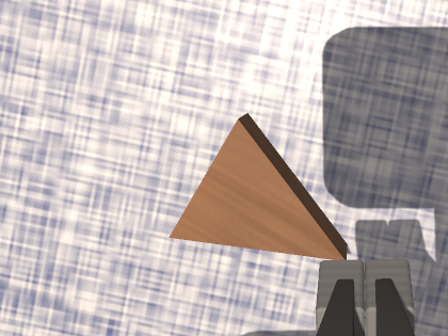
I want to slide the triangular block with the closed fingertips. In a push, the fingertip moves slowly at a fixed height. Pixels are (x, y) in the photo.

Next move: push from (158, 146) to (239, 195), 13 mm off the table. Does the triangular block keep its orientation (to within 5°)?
Yes.
